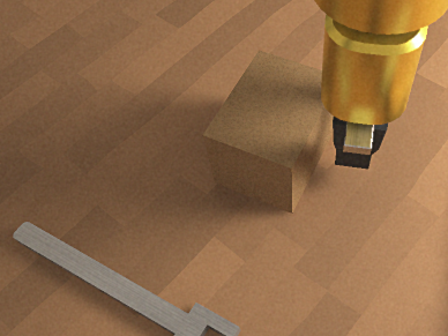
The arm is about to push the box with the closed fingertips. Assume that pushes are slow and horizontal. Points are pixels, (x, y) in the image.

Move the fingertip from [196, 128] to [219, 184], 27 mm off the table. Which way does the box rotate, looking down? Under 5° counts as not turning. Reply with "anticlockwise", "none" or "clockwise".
anticlockwise
